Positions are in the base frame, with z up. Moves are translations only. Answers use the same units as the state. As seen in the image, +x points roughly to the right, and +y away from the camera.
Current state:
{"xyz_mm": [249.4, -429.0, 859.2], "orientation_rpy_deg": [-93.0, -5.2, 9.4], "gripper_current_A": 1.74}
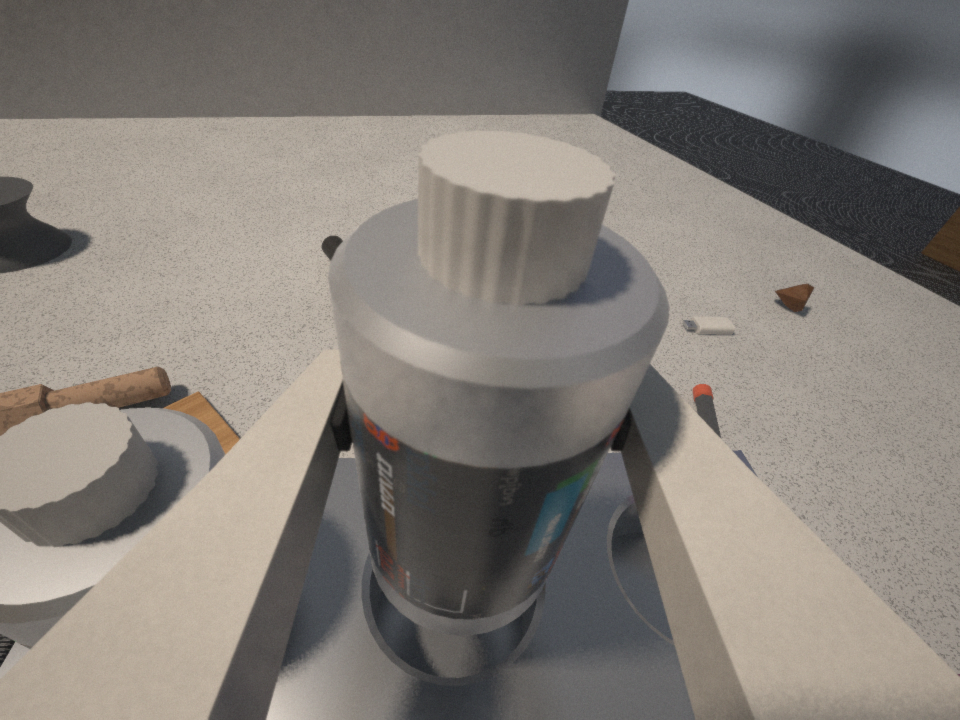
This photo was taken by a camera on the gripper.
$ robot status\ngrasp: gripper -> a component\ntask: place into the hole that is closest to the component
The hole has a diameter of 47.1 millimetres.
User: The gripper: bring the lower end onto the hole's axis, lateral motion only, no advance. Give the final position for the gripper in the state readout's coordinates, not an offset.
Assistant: [248.9, -429.0, 859.2]

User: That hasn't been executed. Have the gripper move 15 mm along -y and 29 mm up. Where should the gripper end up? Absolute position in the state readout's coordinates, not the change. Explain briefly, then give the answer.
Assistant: Now at [249.4, -429.0, 859.2]
Move by [0.0, -15.0, 29.0]
x: 249.4 + 0.0 = 249.4
y: -429.0 - 15.0 = -444.0
z: 859.2 + 29.0 = 888.2
Final answer: [249.4, -444.0, 888.2]
